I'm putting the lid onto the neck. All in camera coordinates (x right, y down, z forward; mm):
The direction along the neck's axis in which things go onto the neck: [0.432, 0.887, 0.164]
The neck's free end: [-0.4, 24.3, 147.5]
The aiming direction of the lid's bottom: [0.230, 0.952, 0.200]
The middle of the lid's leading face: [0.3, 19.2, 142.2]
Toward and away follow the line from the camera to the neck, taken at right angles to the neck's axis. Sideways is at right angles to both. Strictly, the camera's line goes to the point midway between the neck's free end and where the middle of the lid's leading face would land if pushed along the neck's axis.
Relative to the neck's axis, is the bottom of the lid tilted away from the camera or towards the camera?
Away

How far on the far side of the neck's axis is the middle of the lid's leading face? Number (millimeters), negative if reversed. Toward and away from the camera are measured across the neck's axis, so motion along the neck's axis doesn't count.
-4.7

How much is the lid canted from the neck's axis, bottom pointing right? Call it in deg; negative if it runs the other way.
-12

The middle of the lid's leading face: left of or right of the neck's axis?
Right
